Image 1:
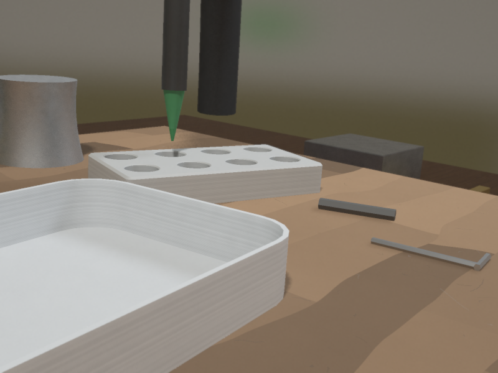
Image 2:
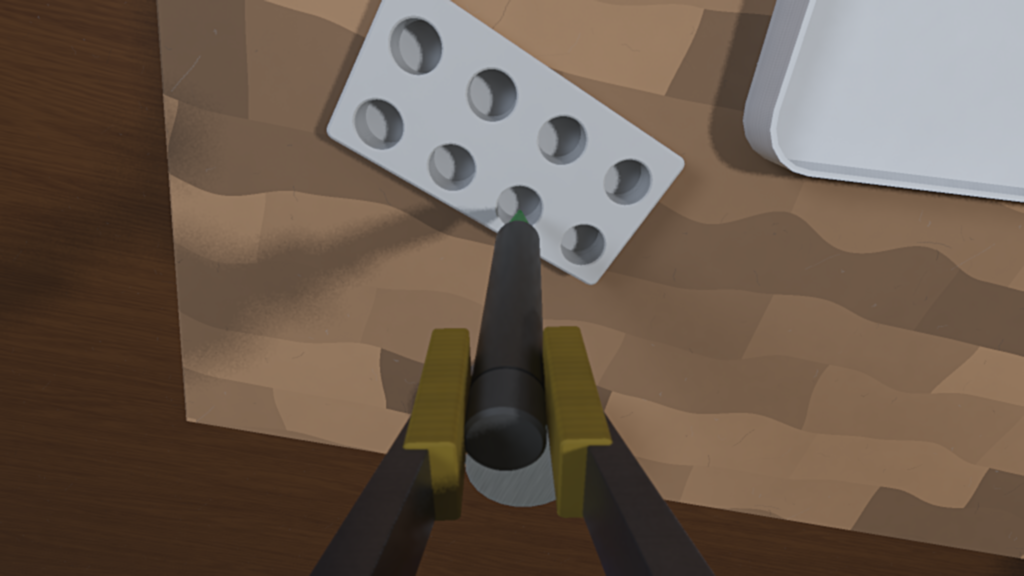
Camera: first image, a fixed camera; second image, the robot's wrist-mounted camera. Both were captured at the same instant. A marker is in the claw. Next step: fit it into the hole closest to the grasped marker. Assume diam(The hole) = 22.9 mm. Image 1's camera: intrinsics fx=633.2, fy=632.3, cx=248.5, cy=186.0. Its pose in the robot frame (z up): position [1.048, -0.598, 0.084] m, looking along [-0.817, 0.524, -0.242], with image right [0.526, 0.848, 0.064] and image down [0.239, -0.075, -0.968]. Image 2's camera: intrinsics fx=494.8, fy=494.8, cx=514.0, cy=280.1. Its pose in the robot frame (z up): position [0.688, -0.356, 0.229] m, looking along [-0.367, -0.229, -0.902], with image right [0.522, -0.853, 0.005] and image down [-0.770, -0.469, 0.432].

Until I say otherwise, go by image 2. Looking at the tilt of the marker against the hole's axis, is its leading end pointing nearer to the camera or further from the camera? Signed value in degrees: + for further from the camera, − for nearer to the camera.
-1.4
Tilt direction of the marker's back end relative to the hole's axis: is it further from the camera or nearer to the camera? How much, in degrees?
Further, 1.4 deg
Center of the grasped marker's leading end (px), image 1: (172, 140)
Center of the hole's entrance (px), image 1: (170, 153)
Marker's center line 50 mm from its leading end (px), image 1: (174, 72)
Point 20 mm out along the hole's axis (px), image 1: (171, 127)
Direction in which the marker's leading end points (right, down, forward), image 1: [-0.06, 0.98, 0.20]
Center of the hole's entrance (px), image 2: (519, 208)
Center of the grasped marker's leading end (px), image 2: (519, 211)
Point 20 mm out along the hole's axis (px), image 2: (520, 221)
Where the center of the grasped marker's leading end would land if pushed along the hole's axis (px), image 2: (519, 205)
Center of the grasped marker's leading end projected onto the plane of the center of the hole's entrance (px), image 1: (171, 153)
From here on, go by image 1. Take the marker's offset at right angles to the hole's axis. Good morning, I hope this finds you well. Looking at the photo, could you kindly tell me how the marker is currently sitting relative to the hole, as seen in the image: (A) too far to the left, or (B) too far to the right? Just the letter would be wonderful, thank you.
B
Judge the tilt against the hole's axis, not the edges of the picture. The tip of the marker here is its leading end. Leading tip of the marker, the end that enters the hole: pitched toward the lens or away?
Toward the lens
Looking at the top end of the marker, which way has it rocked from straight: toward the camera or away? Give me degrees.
Away from the camera, 2.6°
